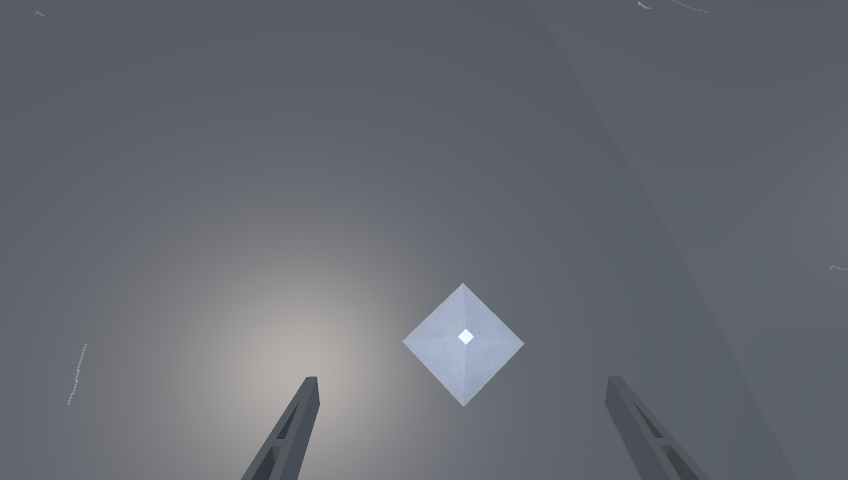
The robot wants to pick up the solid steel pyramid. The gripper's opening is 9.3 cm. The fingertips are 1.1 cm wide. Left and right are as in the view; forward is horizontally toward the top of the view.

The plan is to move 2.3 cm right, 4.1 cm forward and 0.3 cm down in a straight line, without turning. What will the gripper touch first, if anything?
Nothing
